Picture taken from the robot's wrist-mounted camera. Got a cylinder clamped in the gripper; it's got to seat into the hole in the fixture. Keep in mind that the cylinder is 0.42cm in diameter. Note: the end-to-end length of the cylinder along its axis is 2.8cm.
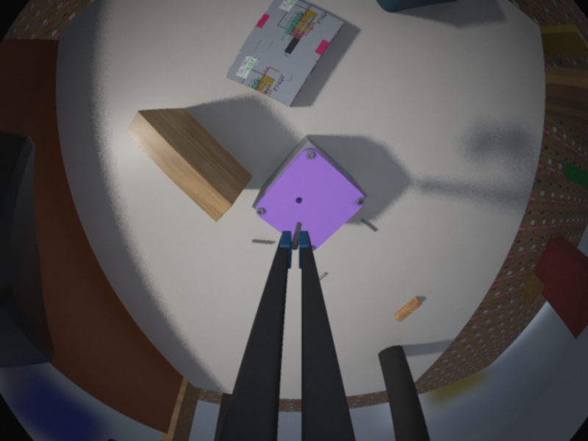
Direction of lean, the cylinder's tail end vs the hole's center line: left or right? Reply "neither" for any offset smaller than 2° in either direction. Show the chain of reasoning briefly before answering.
Tip at (298, 224)
20 mm back along its center line: (295, 240)
If it were straight, that would be at (298, 240)
The difference has a component of 3.0 px left
At about 1.67 px/mm, that's 3.0 / 1.67 = 1.8 mm
Its tail end leans asin(1.8 / 20) = 5° that way, so its tip points right
Final answer: left

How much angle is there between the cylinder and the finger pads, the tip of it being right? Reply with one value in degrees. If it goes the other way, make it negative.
5

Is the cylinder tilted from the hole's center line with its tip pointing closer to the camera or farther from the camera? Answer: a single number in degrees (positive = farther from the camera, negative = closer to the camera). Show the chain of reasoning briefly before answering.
Tip at (298, 224)
20 mm back along its center line: (295, 240)
If it were straight, that would be at (298, 240)
The difference has a component of 0.0 px farther from the camera
At about 1.4 px/mm, that's 0.0 / 1.4 = 0.0 mm
Its tail end leans asin(0.0 / 20) = 0° that way
Final answer: 0
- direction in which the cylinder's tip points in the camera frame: [0.08, -0.45, 0.89]
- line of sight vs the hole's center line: 22°
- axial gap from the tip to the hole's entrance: 41.9 mm
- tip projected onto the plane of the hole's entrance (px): (299, 200)
